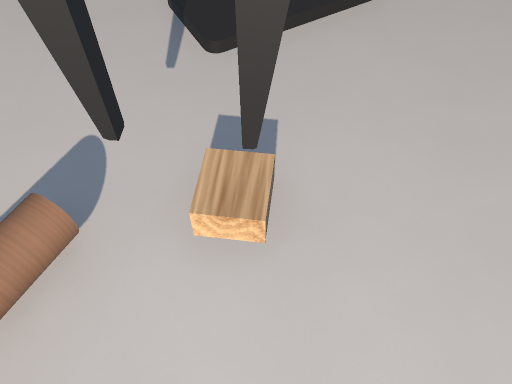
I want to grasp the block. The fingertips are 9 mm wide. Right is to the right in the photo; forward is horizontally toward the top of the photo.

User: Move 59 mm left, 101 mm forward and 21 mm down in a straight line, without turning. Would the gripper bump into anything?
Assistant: No
